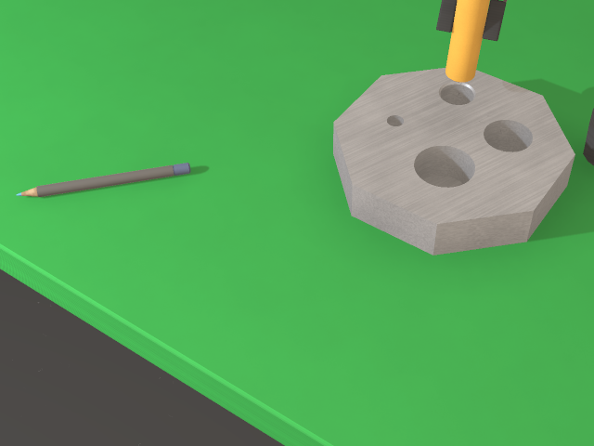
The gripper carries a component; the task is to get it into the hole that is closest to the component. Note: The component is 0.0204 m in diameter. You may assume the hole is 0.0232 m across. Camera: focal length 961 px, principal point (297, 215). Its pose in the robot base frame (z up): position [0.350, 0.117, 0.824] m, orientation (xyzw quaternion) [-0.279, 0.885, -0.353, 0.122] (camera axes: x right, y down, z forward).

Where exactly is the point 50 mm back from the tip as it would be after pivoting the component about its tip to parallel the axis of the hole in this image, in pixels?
(468, 12)
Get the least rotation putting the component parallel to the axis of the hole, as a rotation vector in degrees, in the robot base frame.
[-1, 2, 0]
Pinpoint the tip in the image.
(460, 74)
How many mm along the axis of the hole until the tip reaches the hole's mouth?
18 mm
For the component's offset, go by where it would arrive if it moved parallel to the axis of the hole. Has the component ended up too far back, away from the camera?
No
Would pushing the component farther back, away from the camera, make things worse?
No
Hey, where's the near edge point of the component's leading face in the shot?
(458, 82)
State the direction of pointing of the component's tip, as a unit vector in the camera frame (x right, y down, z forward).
[-0.02, 0.68, 0.73]
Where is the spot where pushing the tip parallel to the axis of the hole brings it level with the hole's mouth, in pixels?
(457, 95)
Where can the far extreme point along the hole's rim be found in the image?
(458, 82)
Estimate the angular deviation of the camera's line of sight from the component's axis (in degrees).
52 deg
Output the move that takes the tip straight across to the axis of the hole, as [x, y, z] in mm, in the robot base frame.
[1.0, -1.9, 0.0]
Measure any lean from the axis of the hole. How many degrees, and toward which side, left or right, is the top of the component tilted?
2 degrees, right
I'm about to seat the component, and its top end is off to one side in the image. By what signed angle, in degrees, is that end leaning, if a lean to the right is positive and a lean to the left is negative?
2°
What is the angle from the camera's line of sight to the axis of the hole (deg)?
51 deg
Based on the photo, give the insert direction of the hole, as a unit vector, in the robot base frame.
[0.00, 0.00, -1.00]
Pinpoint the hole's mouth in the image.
(457, 93)
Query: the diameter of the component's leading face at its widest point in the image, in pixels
27 px
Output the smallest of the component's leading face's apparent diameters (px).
16 px
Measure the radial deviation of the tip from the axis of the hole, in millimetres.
2 mm
